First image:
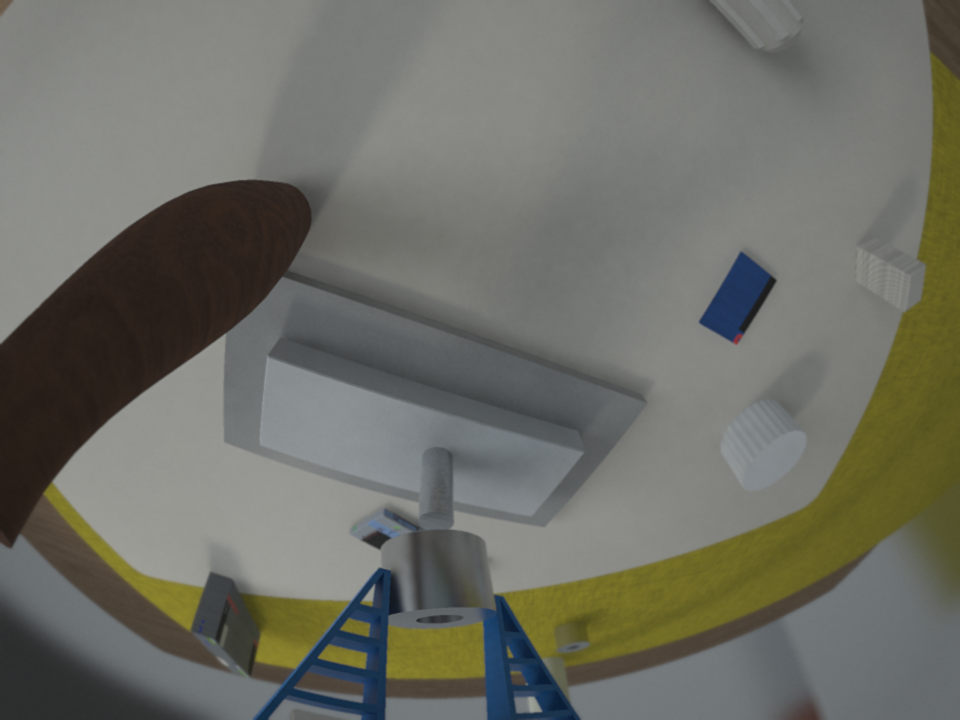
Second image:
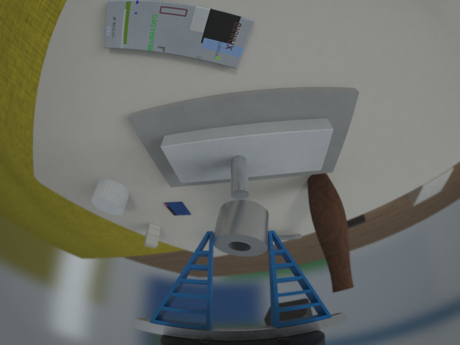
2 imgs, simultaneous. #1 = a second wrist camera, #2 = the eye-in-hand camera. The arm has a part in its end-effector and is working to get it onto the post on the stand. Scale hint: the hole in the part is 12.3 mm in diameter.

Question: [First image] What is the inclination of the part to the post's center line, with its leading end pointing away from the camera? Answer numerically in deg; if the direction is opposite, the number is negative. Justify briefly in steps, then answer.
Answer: If it were straight, the part would be seen about 59° from end-on
It's seen about 69° from end-on
Its rear end leans 69 - 59 = 10° farther from the camera, so its leading end points closer to the camera
Answer: -10
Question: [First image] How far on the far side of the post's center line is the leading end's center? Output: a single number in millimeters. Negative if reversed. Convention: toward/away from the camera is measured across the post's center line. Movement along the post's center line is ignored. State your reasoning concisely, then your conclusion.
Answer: The first image: leading end at [433, 549], post at [435, 522]
The second image: leading end at [244, 214], post at [240, 194]
Let g be the gap along the axis, d the offset away from the first image's camera, and s the offset to the right in the first image
s ≈ -0.6 mm
In the first image it looks 7.9 mm out along the axis: 0.82 g + 0.57 d = 7.9
In the second image it looks 11.9 mm out along the axis: 0.85 g - 0.48 d + 0.21 s = 11.9
Solving: g = 12.1 mm, d = -3.6 mm
Answer: -3.6
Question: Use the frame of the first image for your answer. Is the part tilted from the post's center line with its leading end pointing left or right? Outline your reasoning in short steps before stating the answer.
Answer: Leading end at [433, 549]
20 mm back along its center line: [439, 617]
If it were straight, that would be at [432, 614]
The difference has a component of 7.0 px right
At about 3.96 px/mm, that's 7.0 / 3.96 = 1.8 mm
Its rear end leans asin(1.8 / 20) = 5° that way, so its leading end points left
Answer: left
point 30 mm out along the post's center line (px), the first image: [435, 612]
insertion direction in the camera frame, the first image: [-0.06, -0.53, 0.85]
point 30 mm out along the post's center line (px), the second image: [241, 242]
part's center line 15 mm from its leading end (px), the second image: [240, 237]
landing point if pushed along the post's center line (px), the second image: [243, 197]
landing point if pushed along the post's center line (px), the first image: [434, 515]
